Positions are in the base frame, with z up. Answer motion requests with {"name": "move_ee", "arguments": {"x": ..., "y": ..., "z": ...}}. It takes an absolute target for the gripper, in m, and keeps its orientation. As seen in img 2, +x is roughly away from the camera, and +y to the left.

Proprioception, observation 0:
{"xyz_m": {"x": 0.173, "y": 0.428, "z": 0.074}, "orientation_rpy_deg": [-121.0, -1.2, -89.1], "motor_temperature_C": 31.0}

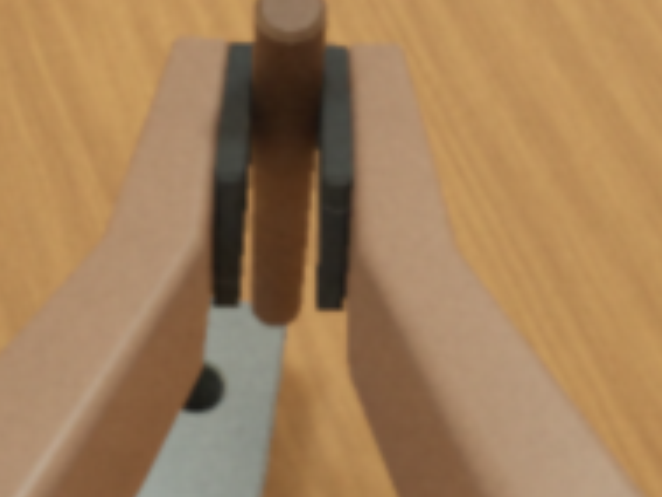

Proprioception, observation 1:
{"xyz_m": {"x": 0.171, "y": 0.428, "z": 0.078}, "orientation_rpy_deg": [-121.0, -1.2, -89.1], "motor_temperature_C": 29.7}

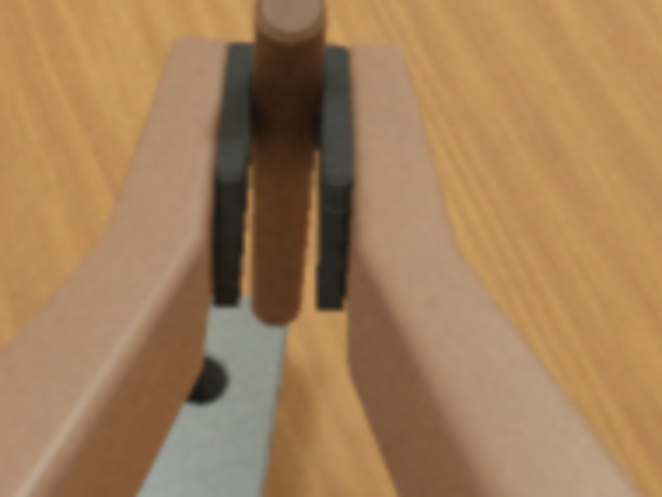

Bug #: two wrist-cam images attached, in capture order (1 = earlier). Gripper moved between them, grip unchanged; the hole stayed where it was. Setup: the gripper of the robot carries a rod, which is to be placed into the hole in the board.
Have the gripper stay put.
{"name": "move_ee", "arguments": {"x": 0.171, "y": 0.428, "z": 0.078}}
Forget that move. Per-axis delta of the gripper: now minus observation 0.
{"x": -0.002, "y": 0.000, "z": 0.004}
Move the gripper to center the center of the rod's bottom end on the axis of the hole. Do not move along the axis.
{"name": "move_ee", "arguments": {"x": 0.171, "y": 0.436, "z": 0.078}}
